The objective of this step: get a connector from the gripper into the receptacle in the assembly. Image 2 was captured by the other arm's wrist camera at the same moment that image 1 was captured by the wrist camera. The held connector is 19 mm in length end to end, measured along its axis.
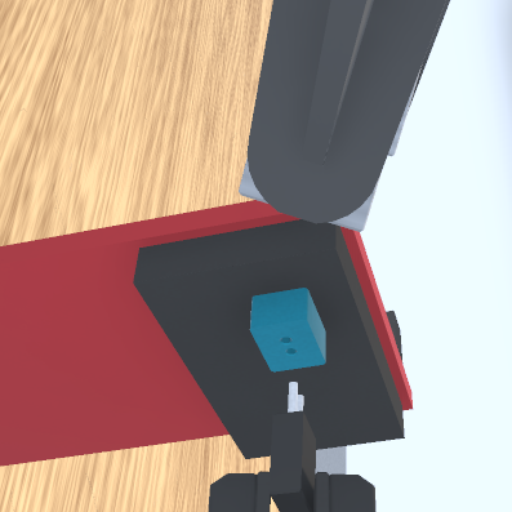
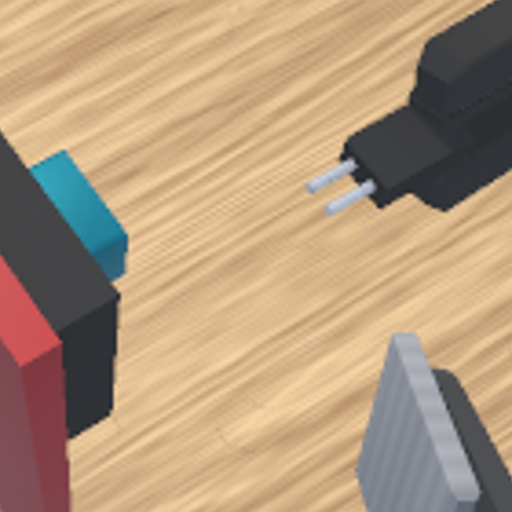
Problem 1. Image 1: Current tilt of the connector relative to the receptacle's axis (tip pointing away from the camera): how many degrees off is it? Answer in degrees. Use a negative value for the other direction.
0.5
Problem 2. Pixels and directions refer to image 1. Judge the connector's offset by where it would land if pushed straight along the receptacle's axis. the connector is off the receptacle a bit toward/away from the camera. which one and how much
toward, 16.6 mm
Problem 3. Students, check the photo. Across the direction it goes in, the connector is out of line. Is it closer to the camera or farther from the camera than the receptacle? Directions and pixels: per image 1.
Closer
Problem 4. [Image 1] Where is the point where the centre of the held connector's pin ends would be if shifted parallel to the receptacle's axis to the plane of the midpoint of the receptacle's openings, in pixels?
x=298, y=287
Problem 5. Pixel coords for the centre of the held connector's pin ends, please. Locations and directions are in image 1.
x=296, y=390
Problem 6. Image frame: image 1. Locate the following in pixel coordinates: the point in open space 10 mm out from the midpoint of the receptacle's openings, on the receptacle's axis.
x=287, y=393
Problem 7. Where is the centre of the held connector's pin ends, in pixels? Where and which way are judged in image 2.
x=318, y=199
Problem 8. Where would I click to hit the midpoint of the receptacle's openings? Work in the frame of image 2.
x=94, y=213
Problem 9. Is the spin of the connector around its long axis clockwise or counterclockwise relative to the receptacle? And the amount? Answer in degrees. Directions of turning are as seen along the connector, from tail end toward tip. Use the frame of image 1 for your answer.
1.5° clockwise
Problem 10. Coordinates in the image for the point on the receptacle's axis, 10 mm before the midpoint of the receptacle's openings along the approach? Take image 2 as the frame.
x=163, y=174
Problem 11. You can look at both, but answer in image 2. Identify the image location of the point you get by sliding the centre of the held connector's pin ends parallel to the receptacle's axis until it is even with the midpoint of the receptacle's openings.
x=171, y=287
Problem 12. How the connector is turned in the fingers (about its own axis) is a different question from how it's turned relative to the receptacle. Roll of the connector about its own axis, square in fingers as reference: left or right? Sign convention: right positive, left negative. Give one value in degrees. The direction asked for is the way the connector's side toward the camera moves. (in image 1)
-15.5
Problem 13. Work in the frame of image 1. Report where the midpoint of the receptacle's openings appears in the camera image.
x=288, y=346
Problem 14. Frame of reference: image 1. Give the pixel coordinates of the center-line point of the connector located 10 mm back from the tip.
x=294, y=449
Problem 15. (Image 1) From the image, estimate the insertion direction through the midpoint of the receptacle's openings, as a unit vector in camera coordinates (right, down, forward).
[-0.01, -0.74, 0.67]
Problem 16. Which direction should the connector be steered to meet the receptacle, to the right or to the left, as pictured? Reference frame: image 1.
It should be steered to the left.
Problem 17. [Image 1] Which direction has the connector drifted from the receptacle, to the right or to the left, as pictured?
It has drifted to the right.
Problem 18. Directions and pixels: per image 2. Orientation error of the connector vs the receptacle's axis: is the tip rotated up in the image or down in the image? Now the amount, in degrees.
0.9° up
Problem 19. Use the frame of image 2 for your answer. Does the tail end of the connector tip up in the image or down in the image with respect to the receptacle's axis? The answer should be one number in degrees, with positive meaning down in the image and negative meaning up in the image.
0.9
